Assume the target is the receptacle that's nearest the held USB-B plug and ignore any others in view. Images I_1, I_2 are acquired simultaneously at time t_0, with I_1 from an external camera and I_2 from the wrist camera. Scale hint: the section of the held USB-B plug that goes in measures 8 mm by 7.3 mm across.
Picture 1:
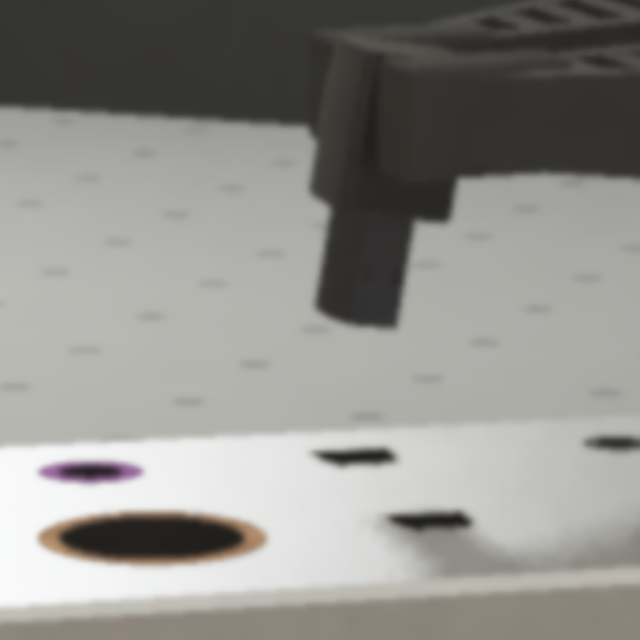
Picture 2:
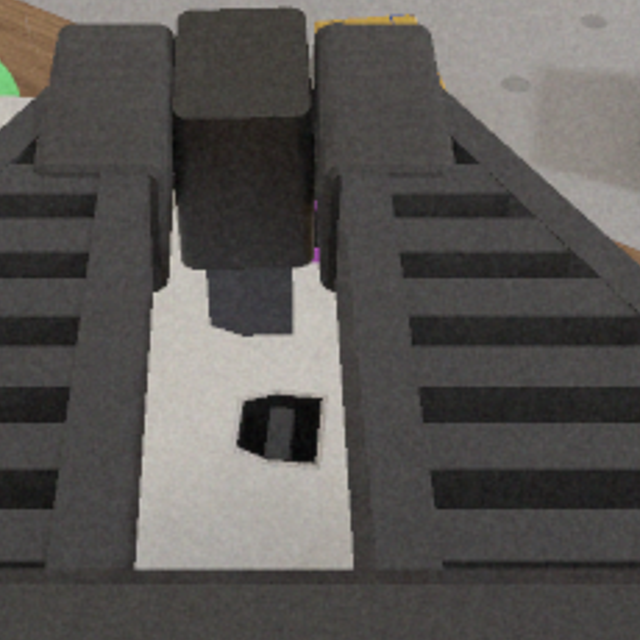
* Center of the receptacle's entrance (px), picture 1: (357, 457)
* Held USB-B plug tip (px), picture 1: (360, 320)
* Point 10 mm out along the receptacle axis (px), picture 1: (358, 365)
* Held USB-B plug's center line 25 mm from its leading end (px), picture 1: (398, 89)
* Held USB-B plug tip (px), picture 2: (251, 301)
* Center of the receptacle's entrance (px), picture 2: (279, 427)
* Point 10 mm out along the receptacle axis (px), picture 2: (280, 351)
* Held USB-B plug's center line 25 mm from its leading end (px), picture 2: (243, 102)
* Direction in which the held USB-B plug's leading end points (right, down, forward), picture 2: [0.03, 0.72, 0.69]
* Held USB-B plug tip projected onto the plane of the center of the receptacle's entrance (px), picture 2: (251, 420)
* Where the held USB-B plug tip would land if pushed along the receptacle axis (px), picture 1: (359, 463)
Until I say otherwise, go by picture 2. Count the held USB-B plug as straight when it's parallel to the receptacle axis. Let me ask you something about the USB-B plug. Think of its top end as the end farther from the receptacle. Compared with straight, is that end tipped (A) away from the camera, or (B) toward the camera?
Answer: B
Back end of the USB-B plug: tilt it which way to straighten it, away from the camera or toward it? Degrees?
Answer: Away from the camera, 9°
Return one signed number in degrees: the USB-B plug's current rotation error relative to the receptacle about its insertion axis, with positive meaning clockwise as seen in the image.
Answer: -7
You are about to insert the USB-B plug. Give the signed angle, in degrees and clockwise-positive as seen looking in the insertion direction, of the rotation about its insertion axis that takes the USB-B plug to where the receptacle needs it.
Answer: +7°
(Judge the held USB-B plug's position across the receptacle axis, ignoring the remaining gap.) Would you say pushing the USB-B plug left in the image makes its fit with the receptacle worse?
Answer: Yes
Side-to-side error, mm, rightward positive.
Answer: -3 mm
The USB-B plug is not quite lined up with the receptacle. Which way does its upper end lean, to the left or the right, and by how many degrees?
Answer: To the left, 2°
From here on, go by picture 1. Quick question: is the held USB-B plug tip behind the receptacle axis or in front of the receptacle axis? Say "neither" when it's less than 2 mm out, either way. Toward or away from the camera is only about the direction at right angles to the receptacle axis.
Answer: In front
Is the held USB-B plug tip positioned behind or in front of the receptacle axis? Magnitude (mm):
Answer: In front, 3 mm
